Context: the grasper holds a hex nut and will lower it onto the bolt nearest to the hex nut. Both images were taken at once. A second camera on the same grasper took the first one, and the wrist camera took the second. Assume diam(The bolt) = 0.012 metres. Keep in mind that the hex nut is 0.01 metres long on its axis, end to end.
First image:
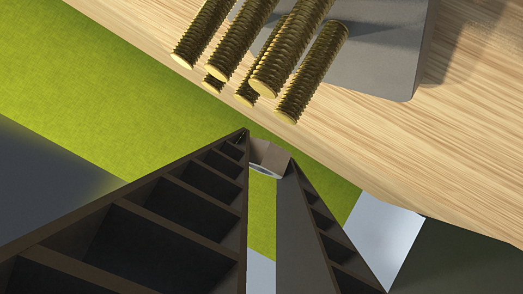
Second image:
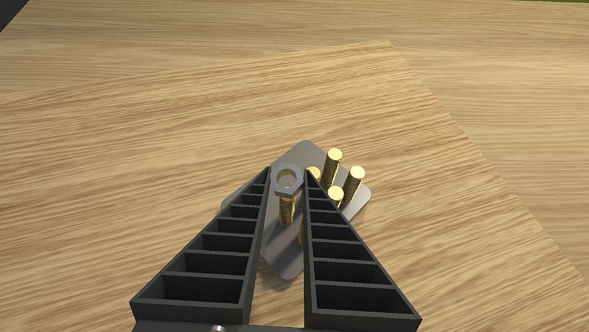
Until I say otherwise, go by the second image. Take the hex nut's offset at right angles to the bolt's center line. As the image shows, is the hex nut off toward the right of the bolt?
No
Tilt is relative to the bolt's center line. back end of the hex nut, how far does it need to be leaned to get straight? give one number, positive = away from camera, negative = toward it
+9°
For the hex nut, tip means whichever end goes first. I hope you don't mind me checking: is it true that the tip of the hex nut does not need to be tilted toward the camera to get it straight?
No
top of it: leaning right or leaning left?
left
